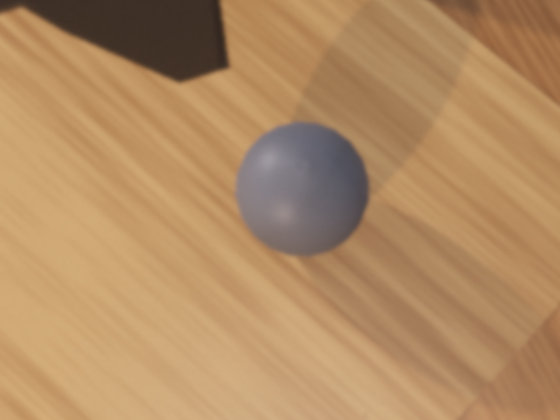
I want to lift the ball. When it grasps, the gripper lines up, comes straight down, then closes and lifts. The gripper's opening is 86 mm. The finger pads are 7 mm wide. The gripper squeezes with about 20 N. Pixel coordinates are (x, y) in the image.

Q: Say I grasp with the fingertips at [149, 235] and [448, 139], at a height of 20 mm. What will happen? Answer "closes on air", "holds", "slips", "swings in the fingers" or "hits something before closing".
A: holds
